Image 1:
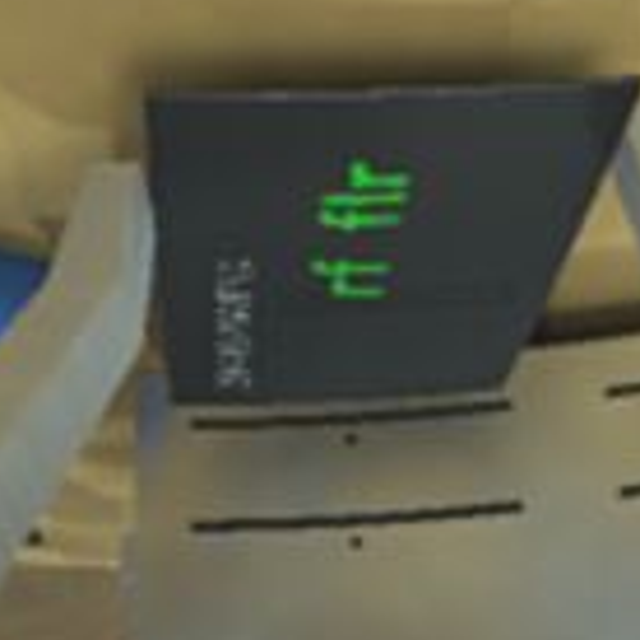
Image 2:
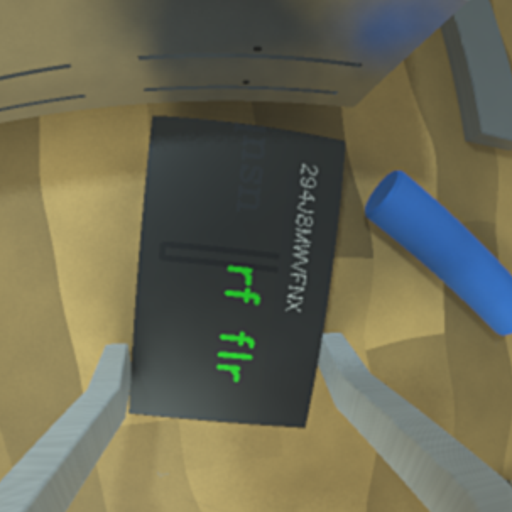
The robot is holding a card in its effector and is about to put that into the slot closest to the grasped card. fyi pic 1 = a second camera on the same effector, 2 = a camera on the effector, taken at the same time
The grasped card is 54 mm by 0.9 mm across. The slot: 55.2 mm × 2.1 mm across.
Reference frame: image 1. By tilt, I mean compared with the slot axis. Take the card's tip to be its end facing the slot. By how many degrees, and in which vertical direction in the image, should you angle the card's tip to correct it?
7° up
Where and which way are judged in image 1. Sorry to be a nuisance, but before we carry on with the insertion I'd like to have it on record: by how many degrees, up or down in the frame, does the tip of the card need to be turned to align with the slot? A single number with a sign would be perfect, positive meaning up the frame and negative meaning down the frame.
+7°
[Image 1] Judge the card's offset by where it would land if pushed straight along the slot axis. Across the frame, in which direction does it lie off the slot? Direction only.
left
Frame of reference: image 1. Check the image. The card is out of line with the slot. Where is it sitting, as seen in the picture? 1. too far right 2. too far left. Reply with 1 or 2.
2
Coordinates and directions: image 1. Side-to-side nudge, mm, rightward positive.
1.2 mm
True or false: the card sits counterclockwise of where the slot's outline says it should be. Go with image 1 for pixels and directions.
True.
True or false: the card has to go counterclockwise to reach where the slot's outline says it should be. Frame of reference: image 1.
False.
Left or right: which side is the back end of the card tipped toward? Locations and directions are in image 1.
Right
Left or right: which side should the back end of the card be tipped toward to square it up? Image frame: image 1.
Left
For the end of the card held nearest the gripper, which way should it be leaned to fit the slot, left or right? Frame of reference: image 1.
left
